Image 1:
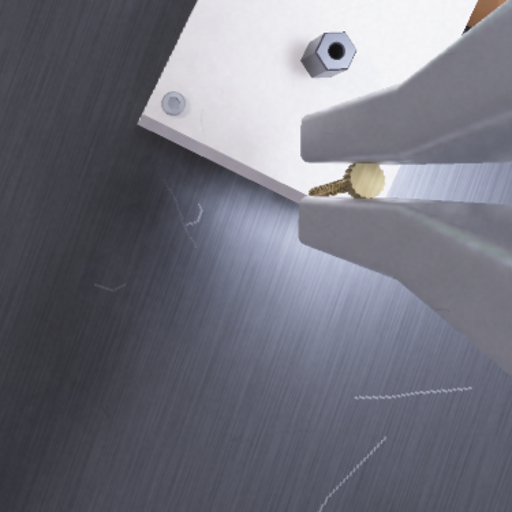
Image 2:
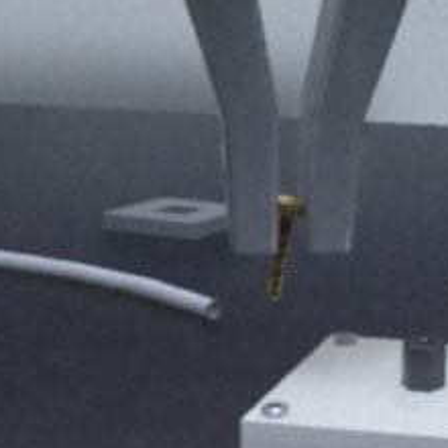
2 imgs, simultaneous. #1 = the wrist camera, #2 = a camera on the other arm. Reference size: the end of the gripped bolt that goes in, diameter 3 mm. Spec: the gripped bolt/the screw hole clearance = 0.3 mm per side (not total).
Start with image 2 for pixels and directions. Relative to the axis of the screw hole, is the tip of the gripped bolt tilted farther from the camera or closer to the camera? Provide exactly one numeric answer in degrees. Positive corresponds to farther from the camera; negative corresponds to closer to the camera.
4

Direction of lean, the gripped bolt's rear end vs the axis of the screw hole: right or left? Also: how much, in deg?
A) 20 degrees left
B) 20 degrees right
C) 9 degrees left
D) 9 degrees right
D

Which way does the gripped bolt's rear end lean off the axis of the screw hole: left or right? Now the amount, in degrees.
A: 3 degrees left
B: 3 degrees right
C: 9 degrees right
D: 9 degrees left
C

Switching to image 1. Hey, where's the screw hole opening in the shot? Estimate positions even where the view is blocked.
[336, 50]

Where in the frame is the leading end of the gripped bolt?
[314, 194]

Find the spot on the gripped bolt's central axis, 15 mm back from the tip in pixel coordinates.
[346, 184]

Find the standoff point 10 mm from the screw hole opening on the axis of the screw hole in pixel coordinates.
[353, 41]

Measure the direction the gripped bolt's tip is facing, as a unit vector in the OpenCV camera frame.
[-0.20, 0.14, 0.97]

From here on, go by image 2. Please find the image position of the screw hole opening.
[424, 341]

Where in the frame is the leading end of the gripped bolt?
[272, 296]

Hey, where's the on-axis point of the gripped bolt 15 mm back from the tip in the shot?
[283, 234]

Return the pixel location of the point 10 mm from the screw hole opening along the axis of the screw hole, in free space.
[425, 299]

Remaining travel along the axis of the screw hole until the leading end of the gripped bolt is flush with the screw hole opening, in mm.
9.8 mm

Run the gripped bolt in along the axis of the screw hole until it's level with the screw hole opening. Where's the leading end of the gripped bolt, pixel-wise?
[272, 338]

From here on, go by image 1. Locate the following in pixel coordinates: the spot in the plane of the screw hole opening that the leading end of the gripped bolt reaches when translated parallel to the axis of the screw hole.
[299, 193]
